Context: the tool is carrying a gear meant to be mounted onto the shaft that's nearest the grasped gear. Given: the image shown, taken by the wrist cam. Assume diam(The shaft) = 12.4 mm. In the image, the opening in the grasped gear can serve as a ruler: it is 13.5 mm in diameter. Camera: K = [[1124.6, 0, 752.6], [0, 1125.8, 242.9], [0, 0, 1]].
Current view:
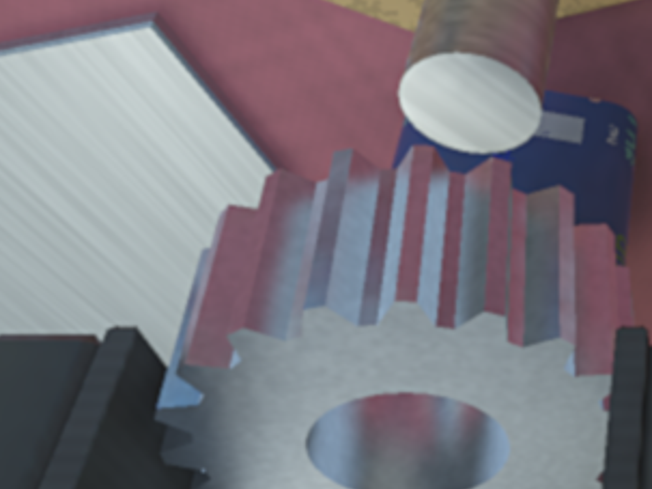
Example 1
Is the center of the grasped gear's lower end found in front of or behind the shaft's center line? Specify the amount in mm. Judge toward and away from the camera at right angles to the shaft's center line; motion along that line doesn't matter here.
0.8 mm in front

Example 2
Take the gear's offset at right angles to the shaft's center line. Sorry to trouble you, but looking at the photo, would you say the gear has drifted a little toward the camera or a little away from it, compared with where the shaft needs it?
toward

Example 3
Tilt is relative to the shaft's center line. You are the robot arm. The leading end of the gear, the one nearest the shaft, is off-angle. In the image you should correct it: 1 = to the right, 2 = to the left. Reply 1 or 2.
1

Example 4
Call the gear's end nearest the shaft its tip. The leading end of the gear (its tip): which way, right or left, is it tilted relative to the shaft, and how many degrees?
Left, 5°

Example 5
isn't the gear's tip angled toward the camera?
no

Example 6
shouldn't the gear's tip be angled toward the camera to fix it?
yes
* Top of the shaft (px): (470, 105)
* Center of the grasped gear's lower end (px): (424, 297)
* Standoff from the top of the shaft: 21.7 mm
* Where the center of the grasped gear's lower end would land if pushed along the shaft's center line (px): (468, 98)
